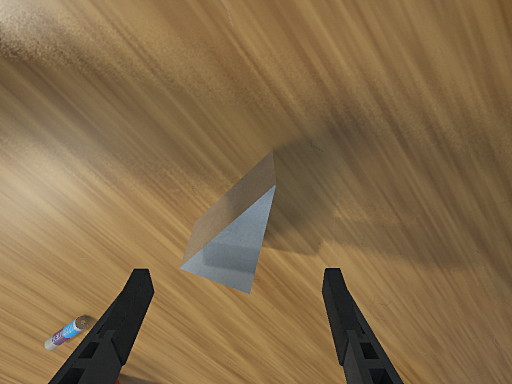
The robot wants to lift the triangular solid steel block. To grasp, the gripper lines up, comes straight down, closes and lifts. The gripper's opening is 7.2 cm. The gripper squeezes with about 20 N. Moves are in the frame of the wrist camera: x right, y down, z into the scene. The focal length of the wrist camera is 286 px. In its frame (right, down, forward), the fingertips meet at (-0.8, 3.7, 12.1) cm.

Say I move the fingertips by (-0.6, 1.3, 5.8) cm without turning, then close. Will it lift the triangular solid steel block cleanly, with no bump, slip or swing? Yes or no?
No

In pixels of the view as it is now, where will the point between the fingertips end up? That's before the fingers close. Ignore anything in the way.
(234, 272)

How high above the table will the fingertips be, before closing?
2.0 cm
